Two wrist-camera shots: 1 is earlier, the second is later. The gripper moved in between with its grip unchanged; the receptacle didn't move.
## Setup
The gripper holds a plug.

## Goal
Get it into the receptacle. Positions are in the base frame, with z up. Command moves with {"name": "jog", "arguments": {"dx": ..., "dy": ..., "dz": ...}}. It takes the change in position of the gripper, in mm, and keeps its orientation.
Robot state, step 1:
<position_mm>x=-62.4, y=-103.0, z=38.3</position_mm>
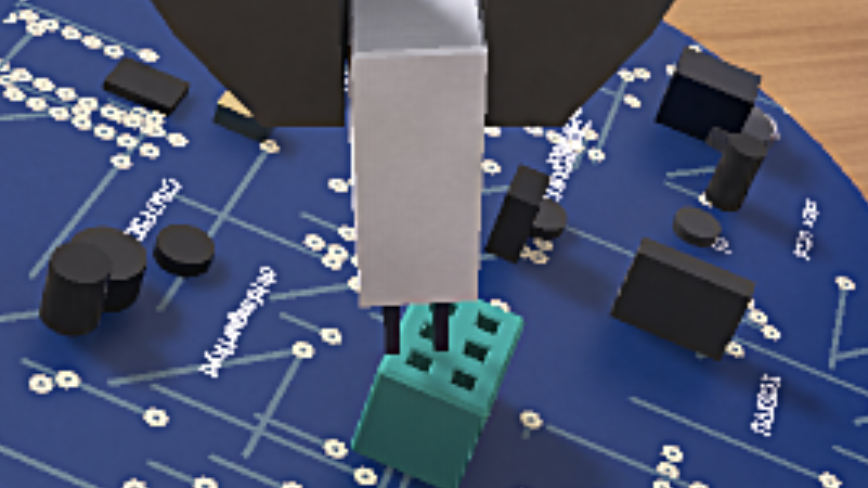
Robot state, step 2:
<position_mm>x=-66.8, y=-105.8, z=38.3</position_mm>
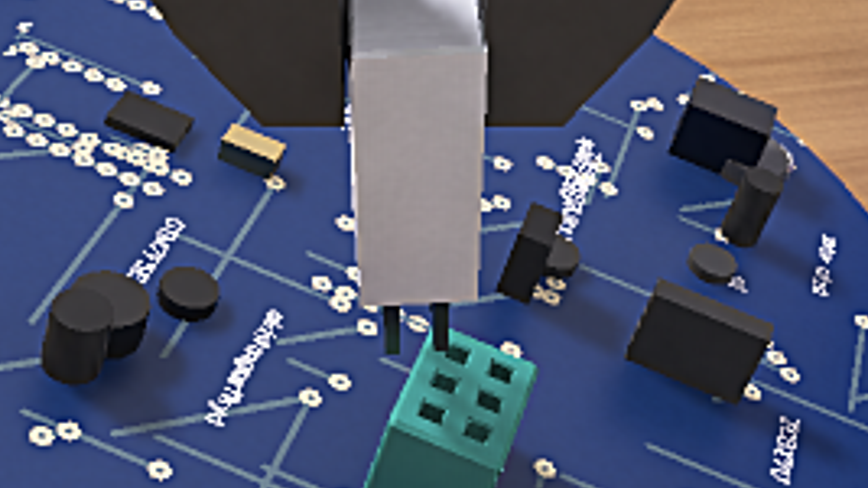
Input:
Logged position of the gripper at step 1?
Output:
x=-62.4, y=-103.0, z=38.3
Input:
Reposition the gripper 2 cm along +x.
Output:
{"name": "jog", "arguments": {"dx": 20.0, "dy": 0.0, "dz": 0.0}}
